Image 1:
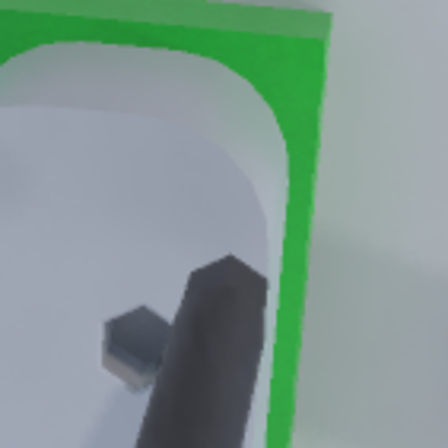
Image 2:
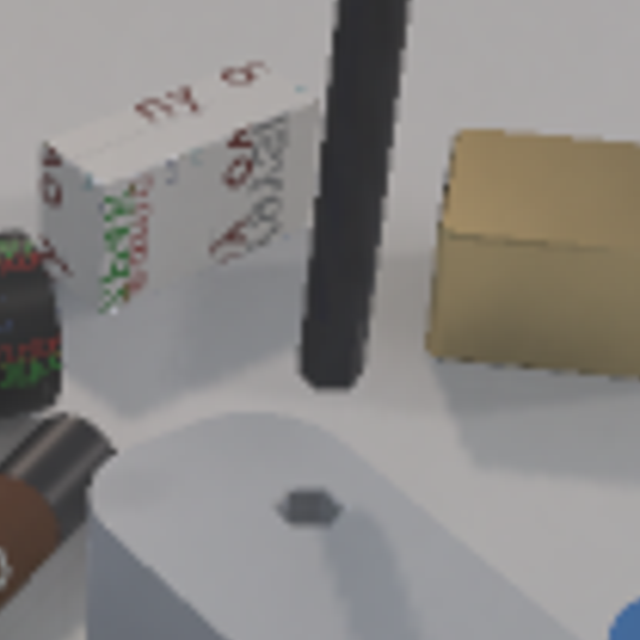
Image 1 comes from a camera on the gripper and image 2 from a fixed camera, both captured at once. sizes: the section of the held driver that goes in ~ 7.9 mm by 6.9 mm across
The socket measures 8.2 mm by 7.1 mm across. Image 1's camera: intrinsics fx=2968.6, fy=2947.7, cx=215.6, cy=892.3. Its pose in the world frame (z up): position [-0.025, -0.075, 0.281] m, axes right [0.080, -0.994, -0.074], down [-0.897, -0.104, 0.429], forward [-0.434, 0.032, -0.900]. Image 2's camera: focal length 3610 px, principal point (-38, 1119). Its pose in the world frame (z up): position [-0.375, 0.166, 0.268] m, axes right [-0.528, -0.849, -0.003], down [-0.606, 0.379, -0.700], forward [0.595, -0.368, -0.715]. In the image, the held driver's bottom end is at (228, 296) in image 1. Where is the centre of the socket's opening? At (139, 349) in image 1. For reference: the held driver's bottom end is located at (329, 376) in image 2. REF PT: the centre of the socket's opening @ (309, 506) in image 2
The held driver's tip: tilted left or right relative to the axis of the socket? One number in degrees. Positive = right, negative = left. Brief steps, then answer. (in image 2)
Tip at (329, 376)
30 mm back along its center line: (355, 156)
If it were straight, that would be at (348, 150)
The difference has a component of 7.3 px right
At about 8.94 px/mm, that's 7.3 / 8.94 = 0.8 mm
Its tail end leans asin(0.8 / 30) = 2° that way, so its tip points left
Final answer: -2
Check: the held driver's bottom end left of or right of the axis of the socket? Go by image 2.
right
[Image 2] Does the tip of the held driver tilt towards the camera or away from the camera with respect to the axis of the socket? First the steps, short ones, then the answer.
If it were straight, the held driver would be seen about 56° from end-on
It's seen about 54° from end-on
Its tail end leans 56 - 54 = 2° towards the camera, so its tip points away from the camera
Final answer: away
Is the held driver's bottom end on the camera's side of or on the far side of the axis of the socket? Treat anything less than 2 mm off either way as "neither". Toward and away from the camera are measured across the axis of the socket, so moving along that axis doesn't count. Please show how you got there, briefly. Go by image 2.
Image 2: tip at (329, 376), socket at (309, 506)
Image 1: tip at (228, 296), socket at (139, 349)
Let g be the gap along the axis, d the offset away from image 2's camera, and s the offset to the right in image 2
s ≈ 1.2 mm
In image 2 it looks 15.3 mm out along the axis: 0.81 g + 0.58 d = 15.3
In image 1 it looks -7.1 mm out along the axis: 0.28 g - 0.89 d + 0.37 s = -7.1
Solving: g = 10.5 mm, d = 11.8 mm
Final answer: far side
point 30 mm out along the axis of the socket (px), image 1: (104, 443)
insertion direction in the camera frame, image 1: [0.07, -0.43, 0.90]
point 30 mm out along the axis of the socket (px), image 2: (326, 287)
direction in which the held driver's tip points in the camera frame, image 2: [-0.02, 0.67, 0.74]
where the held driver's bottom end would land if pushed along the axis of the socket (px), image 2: (323, 449)
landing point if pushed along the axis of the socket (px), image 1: (236, 268)
